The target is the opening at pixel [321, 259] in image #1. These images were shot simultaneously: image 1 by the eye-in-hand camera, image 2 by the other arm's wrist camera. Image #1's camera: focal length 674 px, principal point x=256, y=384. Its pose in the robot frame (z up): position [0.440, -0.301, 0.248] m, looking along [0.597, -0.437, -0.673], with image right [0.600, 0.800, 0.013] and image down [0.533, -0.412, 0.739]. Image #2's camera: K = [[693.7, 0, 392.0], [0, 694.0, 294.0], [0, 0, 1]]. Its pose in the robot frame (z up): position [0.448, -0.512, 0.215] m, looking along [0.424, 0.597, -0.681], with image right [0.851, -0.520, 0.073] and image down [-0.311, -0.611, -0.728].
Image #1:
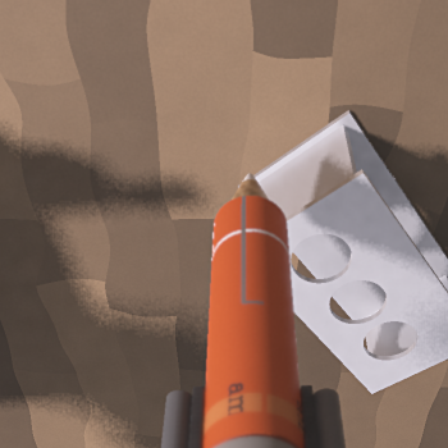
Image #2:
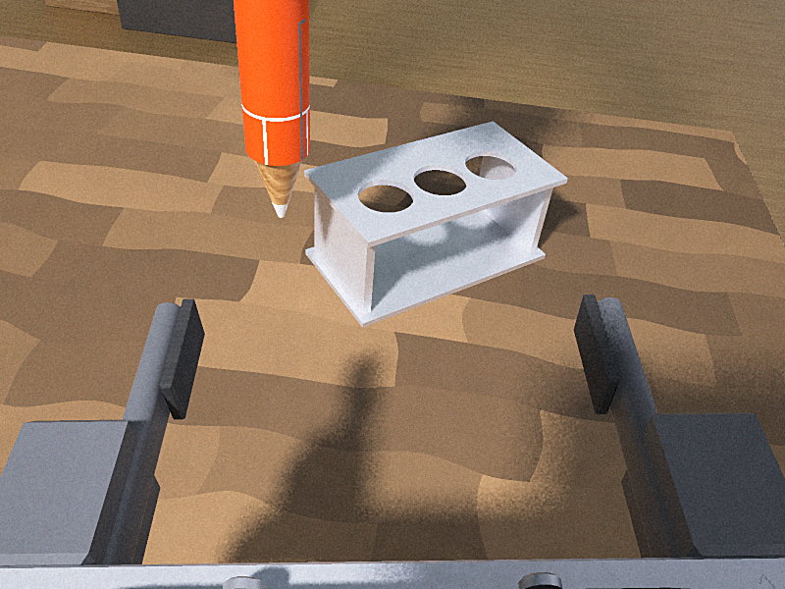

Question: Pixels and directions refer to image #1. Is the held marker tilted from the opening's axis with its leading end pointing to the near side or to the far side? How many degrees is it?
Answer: 0 degrees
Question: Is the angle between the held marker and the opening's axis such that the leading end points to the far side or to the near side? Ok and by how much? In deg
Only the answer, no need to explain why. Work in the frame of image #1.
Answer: 0 degrees
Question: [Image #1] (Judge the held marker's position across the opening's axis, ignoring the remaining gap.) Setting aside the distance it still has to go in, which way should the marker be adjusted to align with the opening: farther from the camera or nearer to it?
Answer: Farther
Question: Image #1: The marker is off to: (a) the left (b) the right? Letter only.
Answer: a
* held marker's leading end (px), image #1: x=249, y=176
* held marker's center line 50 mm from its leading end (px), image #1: x=251, y=301
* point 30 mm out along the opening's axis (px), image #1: x=329, y=328
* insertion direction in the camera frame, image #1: [-0.01, -0.74, 0.67]
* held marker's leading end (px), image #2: x=281, y=215
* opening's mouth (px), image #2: x=385, y=195
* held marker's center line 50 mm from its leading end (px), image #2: x=273, y=54
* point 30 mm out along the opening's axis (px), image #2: x=392, y=111
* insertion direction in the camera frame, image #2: [-0.07, 0.73, 0.68]
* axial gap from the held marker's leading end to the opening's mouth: 3.2 mm
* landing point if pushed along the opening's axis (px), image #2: x=281, y=224
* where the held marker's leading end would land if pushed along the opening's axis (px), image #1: x=249, y=169
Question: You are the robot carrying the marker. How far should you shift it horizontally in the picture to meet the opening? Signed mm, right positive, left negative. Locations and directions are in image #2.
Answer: +32.3 mm
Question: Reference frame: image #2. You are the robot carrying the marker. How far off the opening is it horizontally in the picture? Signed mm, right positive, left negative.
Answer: -32.3 mm
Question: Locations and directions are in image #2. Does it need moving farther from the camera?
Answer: Yes.
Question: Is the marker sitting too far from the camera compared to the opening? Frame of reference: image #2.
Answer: No
